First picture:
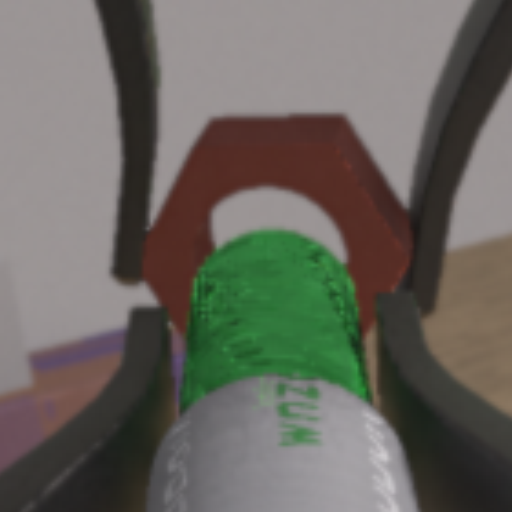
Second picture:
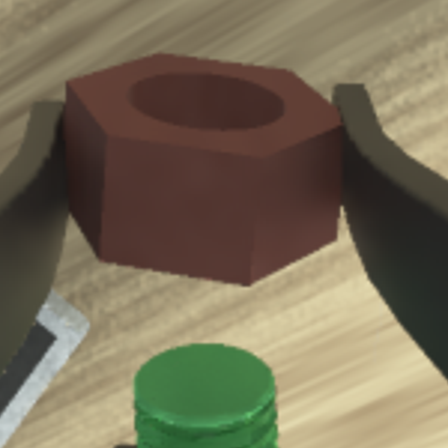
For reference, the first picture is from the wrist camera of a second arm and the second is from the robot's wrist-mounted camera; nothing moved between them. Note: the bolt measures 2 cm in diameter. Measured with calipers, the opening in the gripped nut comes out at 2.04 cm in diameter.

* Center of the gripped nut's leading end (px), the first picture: (268, 263)
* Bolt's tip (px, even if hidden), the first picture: (271, 303)
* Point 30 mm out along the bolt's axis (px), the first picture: (268, 225)
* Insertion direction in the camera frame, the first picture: [-0.03, 0.33, -0.94]
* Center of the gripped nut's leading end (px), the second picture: (195, 220)
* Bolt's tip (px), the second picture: (202, 378)
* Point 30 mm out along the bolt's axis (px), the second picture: (189, 174)
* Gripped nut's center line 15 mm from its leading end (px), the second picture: (204, 114)
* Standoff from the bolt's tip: 22.1 mm
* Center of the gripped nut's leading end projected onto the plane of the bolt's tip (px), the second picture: (204, 367)
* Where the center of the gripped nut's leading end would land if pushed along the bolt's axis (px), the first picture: (271, 324)
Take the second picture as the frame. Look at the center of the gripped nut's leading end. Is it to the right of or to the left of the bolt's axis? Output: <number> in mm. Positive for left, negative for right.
-0.3
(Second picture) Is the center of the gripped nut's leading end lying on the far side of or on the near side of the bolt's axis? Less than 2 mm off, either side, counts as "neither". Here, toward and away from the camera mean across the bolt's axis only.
Far side
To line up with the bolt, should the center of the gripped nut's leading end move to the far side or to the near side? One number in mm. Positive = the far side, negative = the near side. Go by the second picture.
-2.7
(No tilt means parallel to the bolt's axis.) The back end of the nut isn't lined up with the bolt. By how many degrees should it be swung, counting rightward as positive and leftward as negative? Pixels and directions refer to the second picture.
-8°
